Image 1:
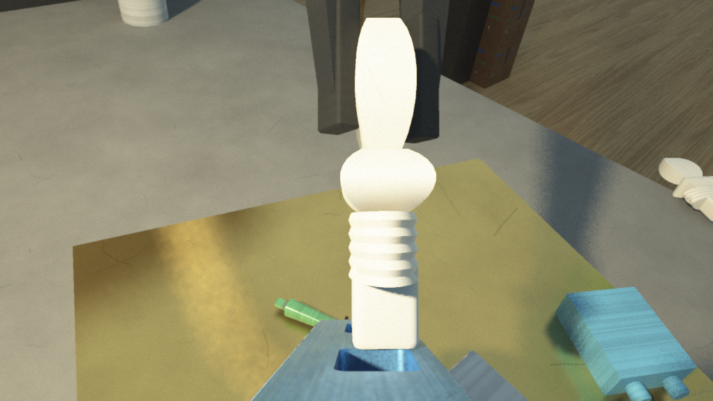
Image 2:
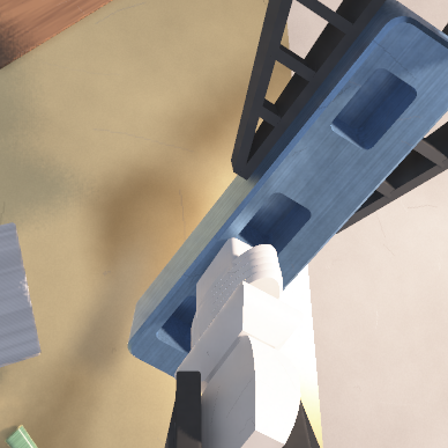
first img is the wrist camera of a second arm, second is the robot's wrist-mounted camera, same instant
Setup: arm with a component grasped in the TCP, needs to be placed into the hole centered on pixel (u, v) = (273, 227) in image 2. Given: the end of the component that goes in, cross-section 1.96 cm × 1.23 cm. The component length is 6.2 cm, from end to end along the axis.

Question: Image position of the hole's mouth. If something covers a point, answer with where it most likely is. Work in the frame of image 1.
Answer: (375, 358)

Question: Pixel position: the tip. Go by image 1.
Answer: (382, 336)

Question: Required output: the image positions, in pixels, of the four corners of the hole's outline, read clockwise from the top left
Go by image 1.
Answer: (339, 348), (409, 348), (423, 371), (332, 371)

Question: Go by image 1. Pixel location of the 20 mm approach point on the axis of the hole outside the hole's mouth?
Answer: (375, 236)

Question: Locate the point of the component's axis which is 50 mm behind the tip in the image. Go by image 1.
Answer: (381, 91)

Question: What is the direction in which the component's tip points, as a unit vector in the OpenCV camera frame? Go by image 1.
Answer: [0.00, 1.00, -0.05]

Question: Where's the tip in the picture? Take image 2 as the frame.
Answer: (230, 270)

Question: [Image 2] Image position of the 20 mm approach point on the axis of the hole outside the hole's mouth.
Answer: (277, 275)

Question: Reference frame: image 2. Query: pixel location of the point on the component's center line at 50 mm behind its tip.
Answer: (244, 410)

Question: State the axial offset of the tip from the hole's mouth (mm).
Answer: 1.1 mm

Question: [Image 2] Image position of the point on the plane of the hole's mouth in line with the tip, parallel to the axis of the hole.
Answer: (230, 267)

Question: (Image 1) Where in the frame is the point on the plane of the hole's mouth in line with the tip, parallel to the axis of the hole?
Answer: (382, 342)

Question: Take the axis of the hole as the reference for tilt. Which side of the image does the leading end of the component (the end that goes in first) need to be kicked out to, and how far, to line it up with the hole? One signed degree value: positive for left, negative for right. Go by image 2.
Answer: -4°

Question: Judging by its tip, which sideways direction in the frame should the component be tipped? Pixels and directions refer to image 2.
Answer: Right

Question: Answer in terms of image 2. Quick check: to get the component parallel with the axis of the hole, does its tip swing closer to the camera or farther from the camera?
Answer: closer

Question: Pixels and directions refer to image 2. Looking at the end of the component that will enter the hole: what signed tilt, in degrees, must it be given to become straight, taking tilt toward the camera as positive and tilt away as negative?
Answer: 5°

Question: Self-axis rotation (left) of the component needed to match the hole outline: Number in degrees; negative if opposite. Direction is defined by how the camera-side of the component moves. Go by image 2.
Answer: -2

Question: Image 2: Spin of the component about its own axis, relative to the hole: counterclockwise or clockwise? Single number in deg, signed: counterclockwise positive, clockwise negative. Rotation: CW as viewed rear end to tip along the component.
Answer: 2

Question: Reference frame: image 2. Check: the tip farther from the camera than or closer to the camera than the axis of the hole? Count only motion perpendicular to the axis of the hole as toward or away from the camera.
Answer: farther

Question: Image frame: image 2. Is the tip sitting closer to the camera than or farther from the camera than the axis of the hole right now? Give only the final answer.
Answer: farther

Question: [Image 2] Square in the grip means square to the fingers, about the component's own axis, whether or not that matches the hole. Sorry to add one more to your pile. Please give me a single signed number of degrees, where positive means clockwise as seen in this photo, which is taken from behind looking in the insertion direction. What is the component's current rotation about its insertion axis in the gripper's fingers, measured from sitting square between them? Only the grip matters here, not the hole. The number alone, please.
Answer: 31

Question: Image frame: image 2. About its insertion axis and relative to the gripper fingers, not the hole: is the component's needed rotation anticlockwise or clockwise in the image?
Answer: anticlockwise

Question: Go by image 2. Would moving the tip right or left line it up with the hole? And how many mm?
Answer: right, 12.2 mm

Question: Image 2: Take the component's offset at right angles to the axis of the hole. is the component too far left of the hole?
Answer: yes
